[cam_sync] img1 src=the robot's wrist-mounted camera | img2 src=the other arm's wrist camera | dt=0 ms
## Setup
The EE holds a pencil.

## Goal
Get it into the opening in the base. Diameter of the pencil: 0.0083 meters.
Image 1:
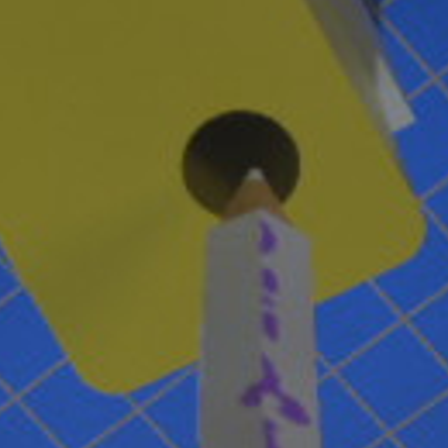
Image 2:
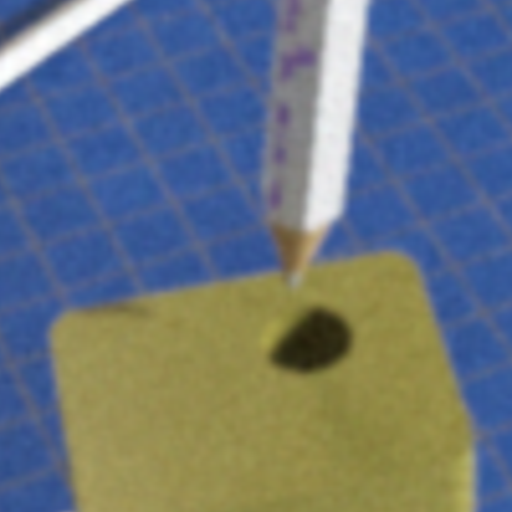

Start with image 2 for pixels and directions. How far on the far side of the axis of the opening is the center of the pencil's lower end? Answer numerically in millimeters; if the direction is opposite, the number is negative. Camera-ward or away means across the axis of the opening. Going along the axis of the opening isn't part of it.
1.2
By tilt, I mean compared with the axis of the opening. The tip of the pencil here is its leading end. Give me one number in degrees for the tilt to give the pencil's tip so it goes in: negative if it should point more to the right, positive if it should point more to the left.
-6°
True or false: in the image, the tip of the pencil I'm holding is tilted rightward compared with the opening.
False
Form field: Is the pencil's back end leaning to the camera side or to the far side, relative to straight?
The back end leans 5° to the camera side.
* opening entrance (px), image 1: (240, 166)
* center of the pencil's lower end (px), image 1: (254, 173)
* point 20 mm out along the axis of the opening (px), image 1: (255, 260)
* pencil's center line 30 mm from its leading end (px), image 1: (256, 388)
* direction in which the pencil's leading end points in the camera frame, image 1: [0.18, -0.40, 0.90]
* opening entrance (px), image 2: (307, 339)
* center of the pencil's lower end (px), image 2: (291, 287)
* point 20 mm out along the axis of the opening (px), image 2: (299, 198)
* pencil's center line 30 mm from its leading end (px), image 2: (312, 82)
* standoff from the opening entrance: 6.6 mm
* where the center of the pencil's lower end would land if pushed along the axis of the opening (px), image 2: (293, 332)
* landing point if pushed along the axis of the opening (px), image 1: (249, 146)
